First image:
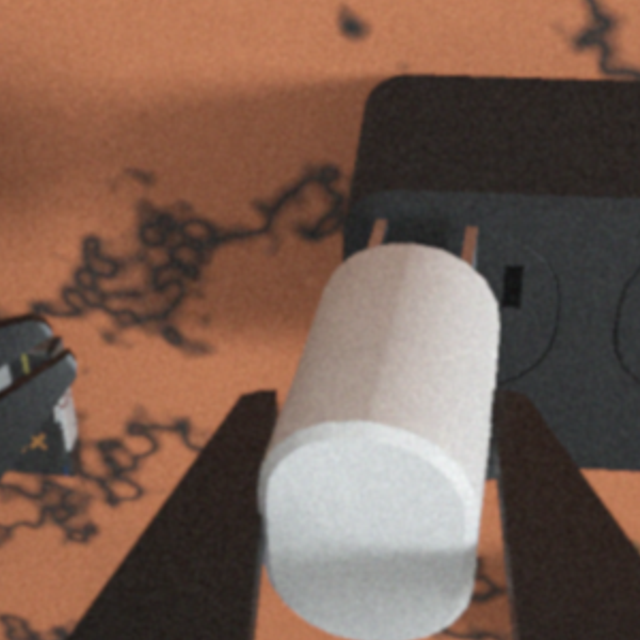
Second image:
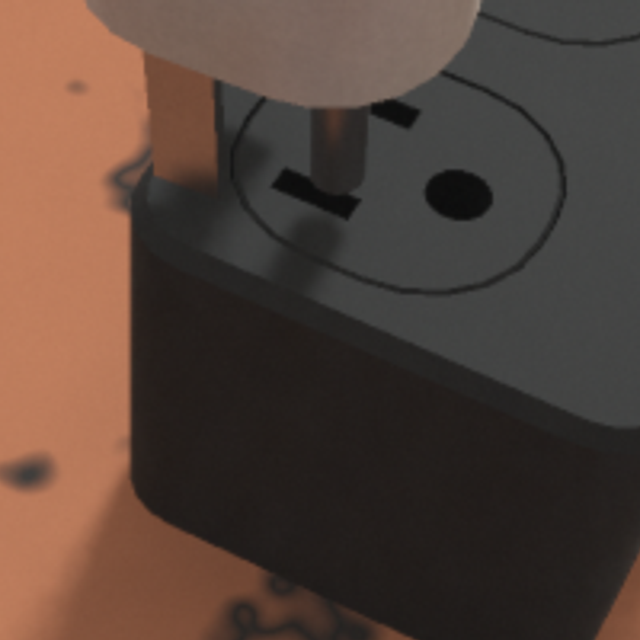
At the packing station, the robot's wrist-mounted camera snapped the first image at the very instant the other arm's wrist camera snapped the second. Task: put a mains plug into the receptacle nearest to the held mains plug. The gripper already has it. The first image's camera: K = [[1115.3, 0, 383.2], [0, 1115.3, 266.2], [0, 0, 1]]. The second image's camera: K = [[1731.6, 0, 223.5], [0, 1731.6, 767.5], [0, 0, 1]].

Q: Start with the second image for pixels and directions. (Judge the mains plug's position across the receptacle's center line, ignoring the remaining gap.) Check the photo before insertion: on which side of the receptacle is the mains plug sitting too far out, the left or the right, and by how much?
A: The left, 11 mm
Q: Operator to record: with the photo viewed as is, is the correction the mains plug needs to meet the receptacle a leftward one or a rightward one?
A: Rightward
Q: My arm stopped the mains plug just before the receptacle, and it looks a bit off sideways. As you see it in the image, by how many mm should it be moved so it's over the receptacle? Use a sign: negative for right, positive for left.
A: -11 mm
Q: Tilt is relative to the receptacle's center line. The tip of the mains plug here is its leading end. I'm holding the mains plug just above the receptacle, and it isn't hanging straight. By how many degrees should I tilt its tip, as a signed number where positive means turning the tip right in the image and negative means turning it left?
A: -4°
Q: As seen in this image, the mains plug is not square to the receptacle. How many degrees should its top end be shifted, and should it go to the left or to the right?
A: 4 degrees, to the right
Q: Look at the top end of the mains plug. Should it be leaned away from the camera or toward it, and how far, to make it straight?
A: Away from the camera, 4 degrees
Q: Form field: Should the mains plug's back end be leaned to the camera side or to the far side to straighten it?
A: The back end should be leaned 4° to the far side.
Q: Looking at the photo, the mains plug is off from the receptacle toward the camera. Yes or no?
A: Yes
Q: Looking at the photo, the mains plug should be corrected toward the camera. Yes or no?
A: No
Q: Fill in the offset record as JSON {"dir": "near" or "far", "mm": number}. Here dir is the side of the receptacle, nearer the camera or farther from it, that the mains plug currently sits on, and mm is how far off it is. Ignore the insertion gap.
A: {"dir": "near", "mm": 3}
